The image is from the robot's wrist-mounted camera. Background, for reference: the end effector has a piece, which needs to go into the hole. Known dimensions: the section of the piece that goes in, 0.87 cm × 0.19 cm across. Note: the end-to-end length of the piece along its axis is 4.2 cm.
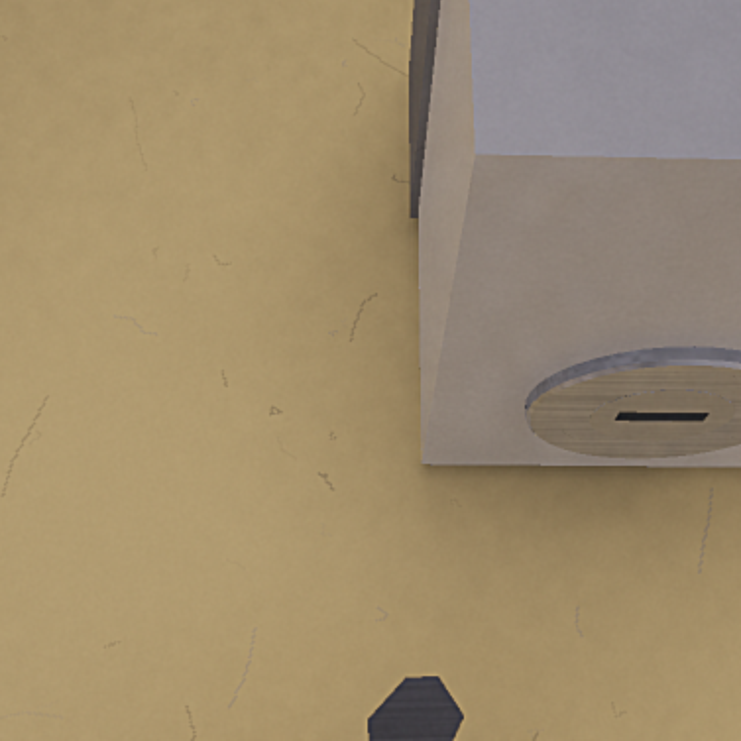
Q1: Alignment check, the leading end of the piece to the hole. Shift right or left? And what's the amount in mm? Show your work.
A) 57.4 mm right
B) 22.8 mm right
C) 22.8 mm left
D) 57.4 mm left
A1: Tip at [422, 678], hole at [661, 416]
Gap along the axis ≈ 28.1 mm
Pushed straight in, it lands at [418, 355]
Its miss has a component of 237.7 px left
Scale that way ≈ 10.41 px/mm
Offset = 237.7 / 10.41 = 22.8 mm
So: B
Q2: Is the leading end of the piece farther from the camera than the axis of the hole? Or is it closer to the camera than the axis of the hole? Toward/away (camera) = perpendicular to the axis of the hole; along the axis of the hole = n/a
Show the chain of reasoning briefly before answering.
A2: Tip at [422, 678], hole at [661, 416]
Gap along the axis ≈ 28.1 mm
Pushed straight in, it lands at [418, 355]
Its miss has a component of 74.0 px closer to the camera
Scale that way ≈ 3.85 px/mm
Offset = 74.0 / 3.85 = 19.2 mm
So: Closer
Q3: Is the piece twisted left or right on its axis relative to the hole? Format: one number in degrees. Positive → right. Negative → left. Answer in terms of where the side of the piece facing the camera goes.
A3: -4
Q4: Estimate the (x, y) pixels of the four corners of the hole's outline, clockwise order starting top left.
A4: [619, 411], [709, 412], [703, 421], [614, 420]
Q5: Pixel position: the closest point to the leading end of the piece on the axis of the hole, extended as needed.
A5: [693, 705]
